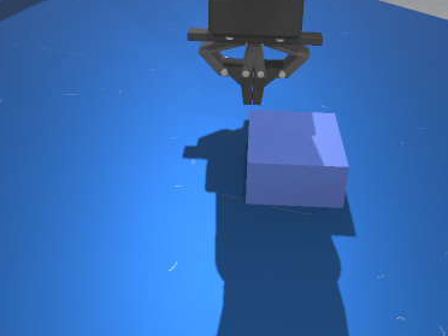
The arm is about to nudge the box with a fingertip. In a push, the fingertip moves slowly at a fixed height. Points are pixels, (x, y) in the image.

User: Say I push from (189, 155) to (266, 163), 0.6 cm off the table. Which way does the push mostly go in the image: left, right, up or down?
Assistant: right

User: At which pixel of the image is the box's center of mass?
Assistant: (293, 155)

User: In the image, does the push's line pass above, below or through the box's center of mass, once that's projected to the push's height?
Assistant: Through it

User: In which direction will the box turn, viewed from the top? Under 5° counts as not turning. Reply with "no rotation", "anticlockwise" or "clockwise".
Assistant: no rotation
